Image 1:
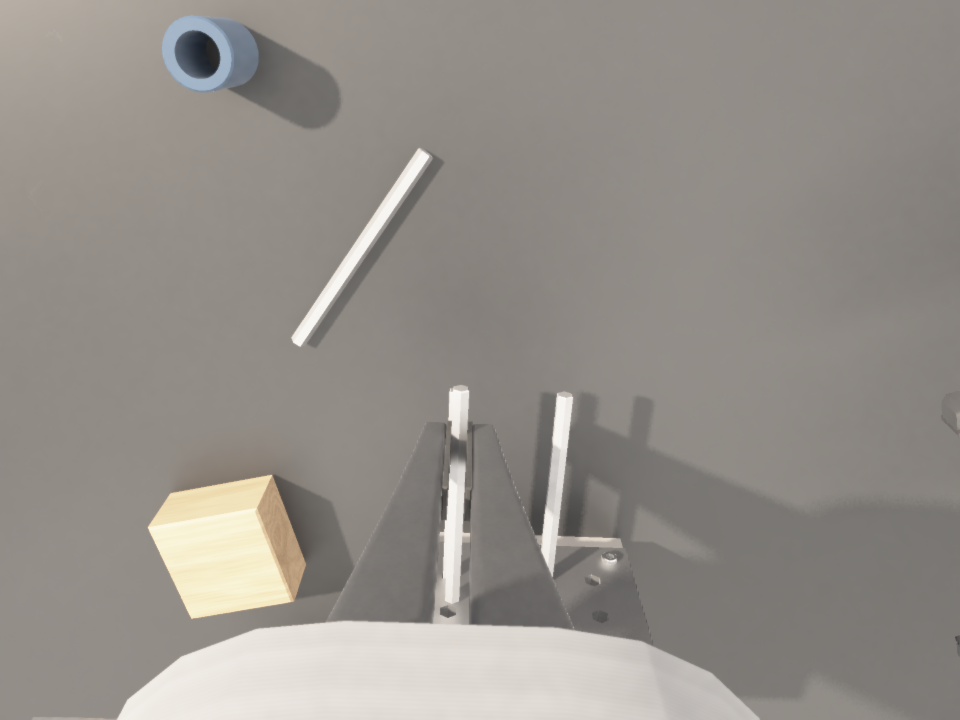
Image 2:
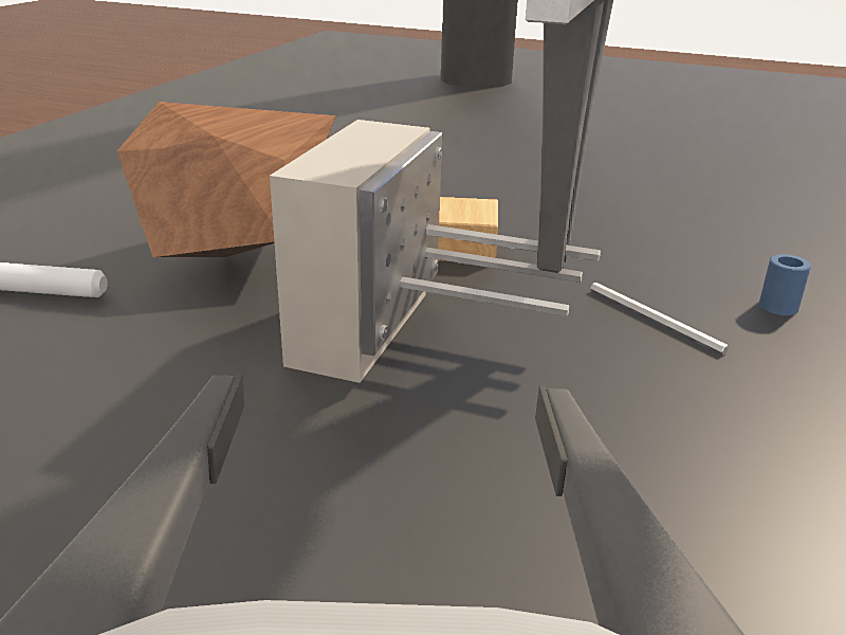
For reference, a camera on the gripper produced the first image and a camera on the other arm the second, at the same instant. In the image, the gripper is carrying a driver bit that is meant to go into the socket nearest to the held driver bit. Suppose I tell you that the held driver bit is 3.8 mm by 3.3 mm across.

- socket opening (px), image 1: [448, 611]
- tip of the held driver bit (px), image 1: [452, 599]
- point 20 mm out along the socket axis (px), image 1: [450, 542]
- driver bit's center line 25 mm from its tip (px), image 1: [455, 512]
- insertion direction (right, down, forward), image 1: [-0.05, 0.91, 0.41]
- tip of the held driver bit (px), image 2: [427, 229]
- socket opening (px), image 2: [427, 217]
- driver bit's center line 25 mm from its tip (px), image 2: [501, 240]
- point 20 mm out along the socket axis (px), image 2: [487, 225]
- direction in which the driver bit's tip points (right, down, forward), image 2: [-0.94, -0.18, 0.28]
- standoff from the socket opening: 0.1 mm
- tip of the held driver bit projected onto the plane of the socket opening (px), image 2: [426, 229]
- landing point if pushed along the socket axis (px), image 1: [452, 599]
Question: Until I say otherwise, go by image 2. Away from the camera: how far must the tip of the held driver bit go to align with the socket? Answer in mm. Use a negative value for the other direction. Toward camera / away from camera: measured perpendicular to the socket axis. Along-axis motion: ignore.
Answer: -0.8
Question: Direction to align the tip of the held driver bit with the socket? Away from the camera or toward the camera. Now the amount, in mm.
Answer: 0.8 mm toward
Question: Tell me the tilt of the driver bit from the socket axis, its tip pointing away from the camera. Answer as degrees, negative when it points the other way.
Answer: 0
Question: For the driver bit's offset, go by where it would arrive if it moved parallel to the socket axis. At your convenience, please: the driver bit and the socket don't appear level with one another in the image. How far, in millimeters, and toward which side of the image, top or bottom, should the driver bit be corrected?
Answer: Toward the top, 4.0 mm
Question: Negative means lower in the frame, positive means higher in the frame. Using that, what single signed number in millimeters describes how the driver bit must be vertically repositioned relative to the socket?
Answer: +4.0 mm
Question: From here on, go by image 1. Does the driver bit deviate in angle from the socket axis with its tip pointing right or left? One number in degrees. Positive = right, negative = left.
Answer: 0
